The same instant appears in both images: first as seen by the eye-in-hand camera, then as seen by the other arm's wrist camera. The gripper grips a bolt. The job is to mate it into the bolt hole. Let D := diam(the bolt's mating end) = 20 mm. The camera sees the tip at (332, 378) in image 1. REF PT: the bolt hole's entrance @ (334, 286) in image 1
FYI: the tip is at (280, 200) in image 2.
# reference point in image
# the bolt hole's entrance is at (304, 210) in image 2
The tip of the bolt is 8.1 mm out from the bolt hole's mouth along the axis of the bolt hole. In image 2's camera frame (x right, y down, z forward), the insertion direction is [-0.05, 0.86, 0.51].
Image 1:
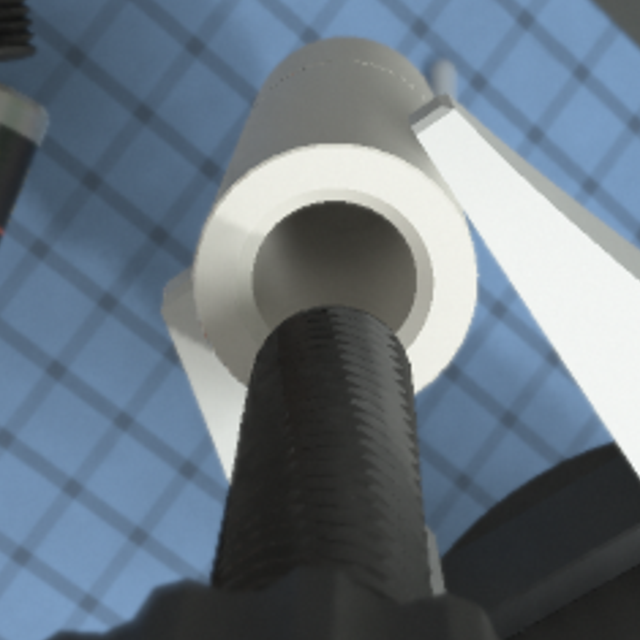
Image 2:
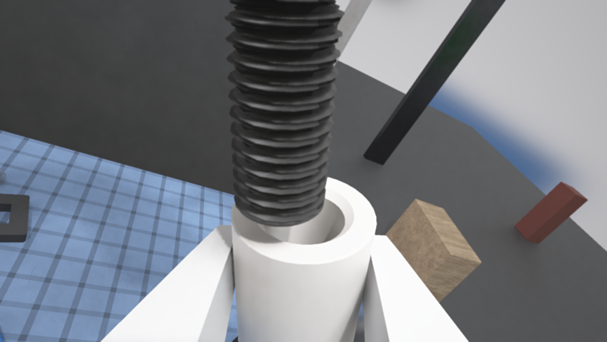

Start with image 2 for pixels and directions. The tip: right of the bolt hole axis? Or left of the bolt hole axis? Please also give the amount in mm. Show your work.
Tip at (280, 200), bolt hole at (304, 210)
Gap along the axis ≈ 8.1 mm
Pushed straight in, it lands at (279, 229)
Its miss has a component of 23.7 px left
Scale that way ≈ 4.2 px/mm
Offset = 23.7 / 4.2 = 5.6 mm
Answer: left, 5.6 mm
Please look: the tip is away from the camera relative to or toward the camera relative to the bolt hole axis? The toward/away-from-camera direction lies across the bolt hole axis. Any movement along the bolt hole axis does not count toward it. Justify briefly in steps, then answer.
Image 2: tip at (280, 200), bolt hole at (304, 210)
Image 1: tip at (332, 378), bolt hole at (334, 286)
Let g be the gap along the axis, d the offset away from image 2's camera, and s the offset to the right in image 2
s ≈ -5.6 mm
In image 2 it looks 1.8 mm out along the axis: 0.8 g + 0.6 d + 0.02 s = 1.8
In image 1 it looks 11.2 mm out along the axis: 0.28 g - 0.73 d - 0.63 s = 11.2
Solving: g = 8.0 mm, d = -7.4 mm
Answer: toward
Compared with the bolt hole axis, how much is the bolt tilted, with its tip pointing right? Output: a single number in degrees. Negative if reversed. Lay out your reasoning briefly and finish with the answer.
Tip at (280, 200)
30 mm back along its center line: (283, 61)
If it were straight, that would be at (283, 61)
The difference has a component of 0.0 px right
At about 5.66 px/mm, that's 0.0 / 5.66 = 0.0 mm
Its tail end leans asin(0.0 / 30) = 0° that way
Answer: 0
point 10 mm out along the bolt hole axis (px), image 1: (332, 310)
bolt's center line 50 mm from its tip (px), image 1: (321, 562)
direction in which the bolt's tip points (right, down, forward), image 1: [0.06, -0.39, 0.92]
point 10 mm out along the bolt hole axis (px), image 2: (306, 176)
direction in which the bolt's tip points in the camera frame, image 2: [-0.05, 0.86, 0.51]
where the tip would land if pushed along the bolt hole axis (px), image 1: (333, 357)
